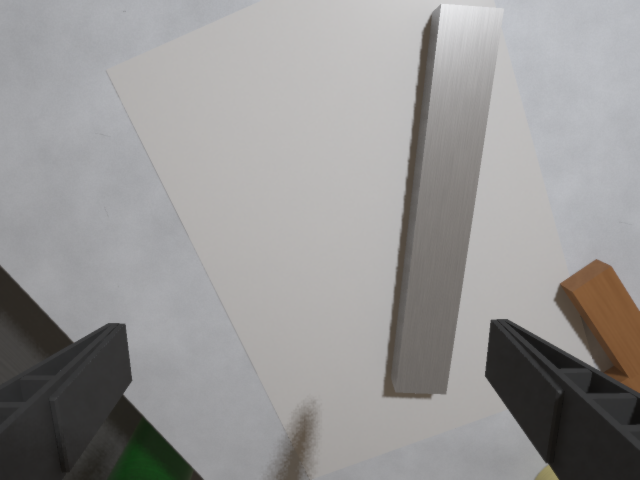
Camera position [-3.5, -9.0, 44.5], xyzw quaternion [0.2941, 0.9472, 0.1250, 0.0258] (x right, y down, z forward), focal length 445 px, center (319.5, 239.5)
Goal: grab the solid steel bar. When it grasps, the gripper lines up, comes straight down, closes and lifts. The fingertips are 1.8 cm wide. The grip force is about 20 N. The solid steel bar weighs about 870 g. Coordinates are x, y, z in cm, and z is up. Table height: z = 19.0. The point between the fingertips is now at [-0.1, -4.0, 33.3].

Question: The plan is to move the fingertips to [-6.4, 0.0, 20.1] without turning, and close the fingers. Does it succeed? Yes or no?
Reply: Yes

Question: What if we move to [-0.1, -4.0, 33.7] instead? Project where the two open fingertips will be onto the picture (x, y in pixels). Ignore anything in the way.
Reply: [125, 357] and [491, 353]

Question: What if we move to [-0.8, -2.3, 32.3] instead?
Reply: [199, 364] and [521, 360]
